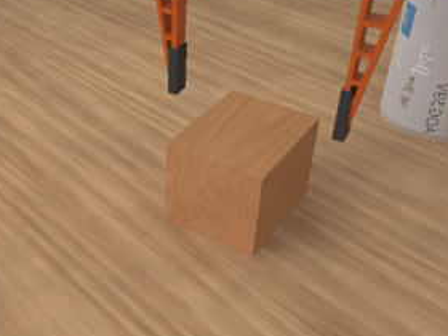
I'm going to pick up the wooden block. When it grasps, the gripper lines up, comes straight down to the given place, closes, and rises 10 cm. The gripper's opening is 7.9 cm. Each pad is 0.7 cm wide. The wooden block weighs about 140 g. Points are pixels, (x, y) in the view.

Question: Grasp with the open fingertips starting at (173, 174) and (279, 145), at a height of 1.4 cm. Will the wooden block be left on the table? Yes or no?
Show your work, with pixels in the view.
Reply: Way in: clear.
The fingers overlap it by 4.1 cm from their tips.
They meet a corner or a slope.
That's too steep for friction to hold.
Answer: Yes
